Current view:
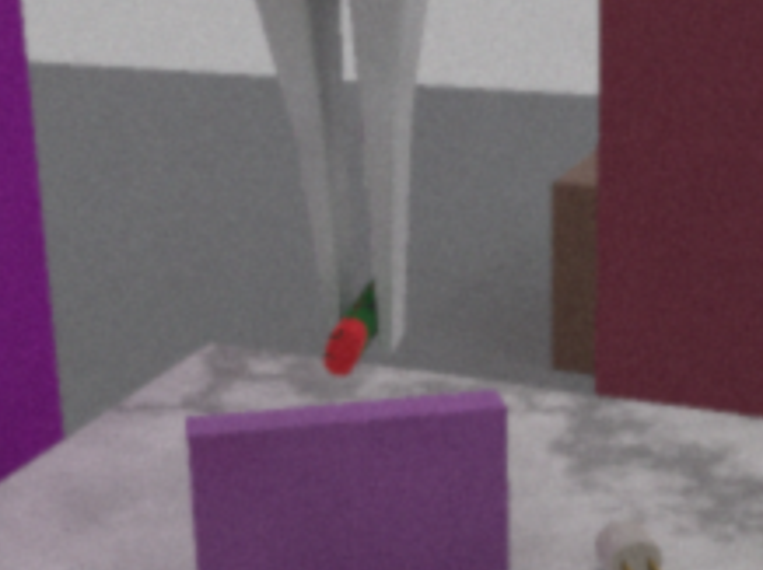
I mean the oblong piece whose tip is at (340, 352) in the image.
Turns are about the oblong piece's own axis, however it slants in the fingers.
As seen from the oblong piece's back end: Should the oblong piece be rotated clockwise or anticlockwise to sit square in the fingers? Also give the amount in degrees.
18° clockwise
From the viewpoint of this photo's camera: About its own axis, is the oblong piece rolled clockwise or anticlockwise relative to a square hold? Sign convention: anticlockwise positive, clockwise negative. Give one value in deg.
-18
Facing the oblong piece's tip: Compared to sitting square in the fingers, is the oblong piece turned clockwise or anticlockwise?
Clockwise
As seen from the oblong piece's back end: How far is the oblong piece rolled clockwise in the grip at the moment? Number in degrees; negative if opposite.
-18
